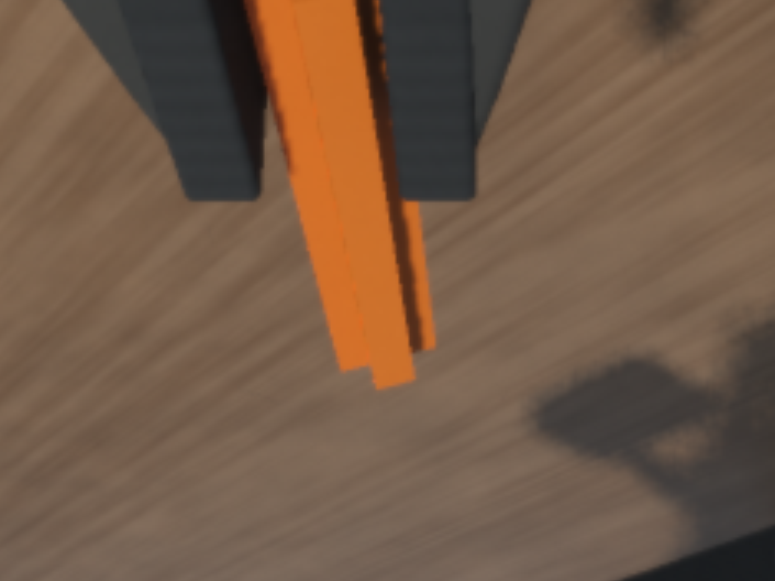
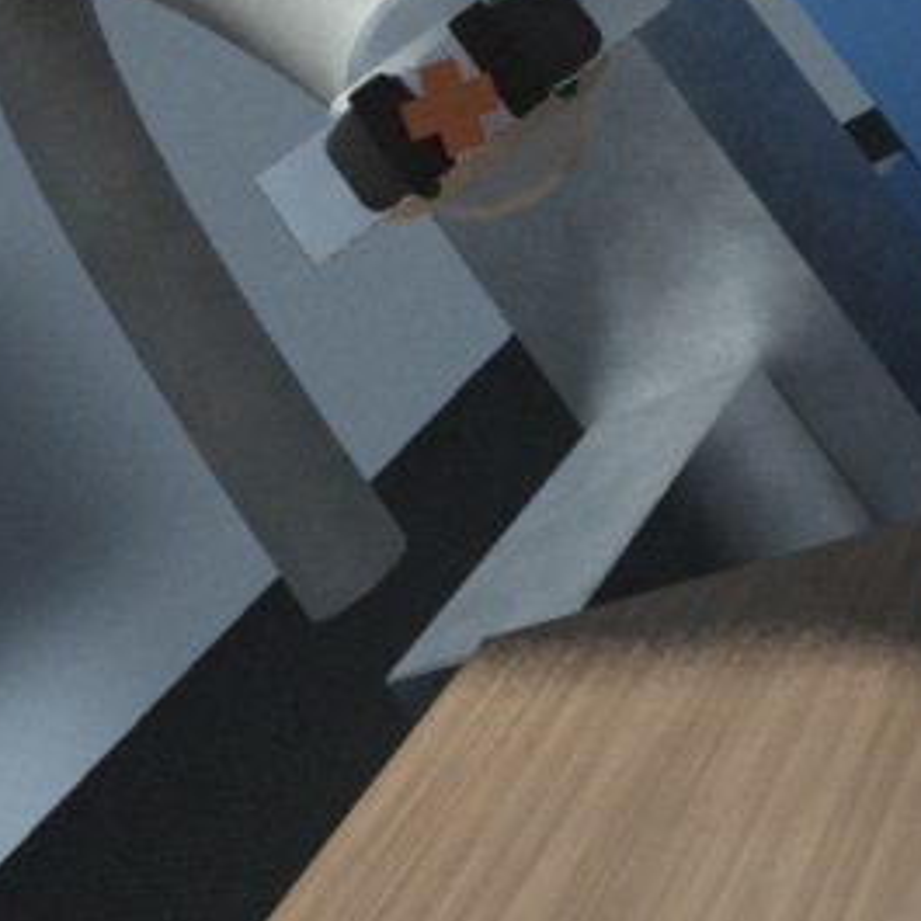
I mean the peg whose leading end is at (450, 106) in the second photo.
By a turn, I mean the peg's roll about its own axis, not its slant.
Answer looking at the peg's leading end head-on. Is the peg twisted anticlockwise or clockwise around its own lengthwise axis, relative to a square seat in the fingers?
clockwise
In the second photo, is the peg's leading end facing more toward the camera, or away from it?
toward
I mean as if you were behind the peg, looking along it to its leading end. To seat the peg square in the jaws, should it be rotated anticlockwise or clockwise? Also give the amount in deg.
clockwise, 16°
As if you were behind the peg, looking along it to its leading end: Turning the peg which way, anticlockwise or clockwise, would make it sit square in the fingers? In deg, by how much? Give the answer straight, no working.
clockwise, 16°
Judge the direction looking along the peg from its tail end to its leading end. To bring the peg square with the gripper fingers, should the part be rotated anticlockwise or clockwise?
clockwise
